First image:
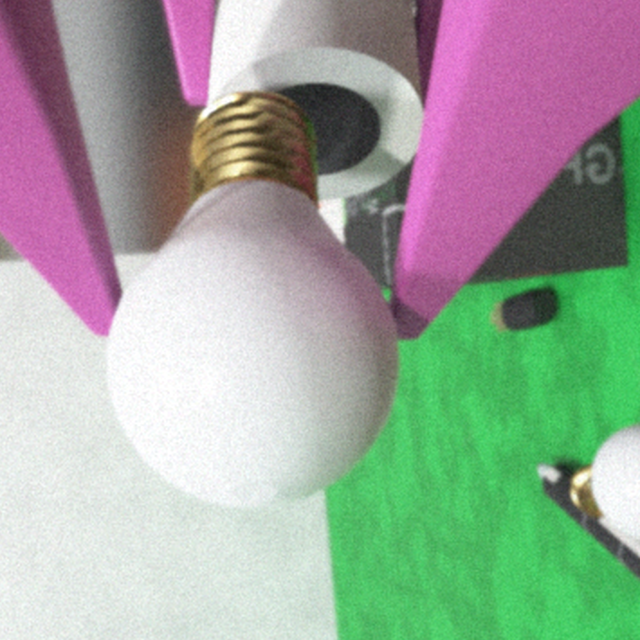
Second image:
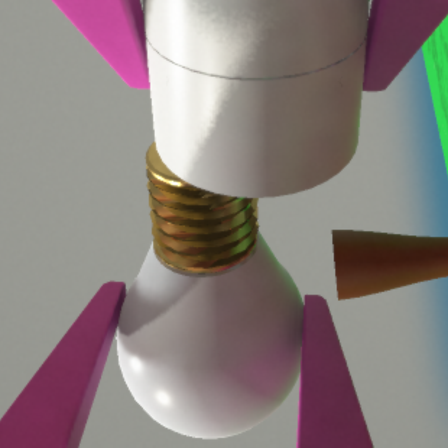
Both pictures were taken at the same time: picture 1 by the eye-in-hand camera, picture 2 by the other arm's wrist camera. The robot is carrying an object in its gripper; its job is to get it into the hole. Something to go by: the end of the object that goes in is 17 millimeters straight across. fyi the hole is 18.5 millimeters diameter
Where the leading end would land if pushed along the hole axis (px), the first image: (254, 122)
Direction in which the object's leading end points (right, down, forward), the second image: [-0.02, -0.90, -0.43]
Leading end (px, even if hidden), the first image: (253, 135)
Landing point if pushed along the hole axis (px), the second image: (199, 135)
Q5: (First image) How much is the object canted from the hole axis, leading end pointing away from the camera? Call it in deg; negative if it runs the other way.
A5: 4
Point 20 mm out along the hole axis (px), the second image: (257, 231)
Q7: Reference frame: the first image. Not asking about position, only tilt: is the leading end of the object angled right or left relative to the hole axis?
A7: Left
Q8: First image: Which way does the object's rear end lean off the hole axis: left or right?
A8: Right
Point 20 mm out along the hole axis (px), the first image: (316, 247)
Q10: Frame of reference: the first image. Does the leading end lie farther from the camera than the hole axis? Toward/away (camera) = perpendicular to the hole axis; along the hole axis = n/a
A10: No
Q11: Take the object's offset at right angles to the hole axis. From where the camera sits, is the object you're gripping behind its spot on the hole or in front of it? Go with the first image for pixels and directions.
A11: In front
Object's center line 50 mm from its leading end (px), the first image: (254, 466)
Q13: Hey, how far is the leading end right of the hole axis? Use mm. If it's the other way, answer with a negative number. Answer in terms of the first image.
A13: -8.4
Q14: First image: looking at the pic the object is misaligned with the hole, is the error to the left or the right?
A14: to the left
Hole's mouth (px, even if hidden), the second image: (257, 131)
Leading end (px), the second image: (200, 149)
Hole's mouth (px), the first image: (314, 132)
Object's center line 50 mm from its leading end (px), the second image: (217, 385)
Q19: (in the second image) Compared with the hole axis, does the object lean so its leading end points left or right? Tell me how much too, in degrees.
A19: Left, 1 degree
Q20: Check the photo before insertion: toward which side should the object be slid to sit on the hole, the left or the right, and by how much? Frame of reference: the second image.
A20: The right, 8.6 mm
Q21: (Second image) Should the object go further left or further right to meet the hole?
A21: right
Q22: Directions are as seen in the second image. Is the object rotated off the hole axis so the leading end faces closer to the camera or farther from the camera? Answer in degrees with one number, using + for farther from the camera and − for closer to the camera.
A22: 4
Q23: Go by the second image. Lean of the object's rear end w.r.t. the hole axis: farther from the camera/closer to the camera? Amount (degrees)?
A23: Closer, 4 degrees
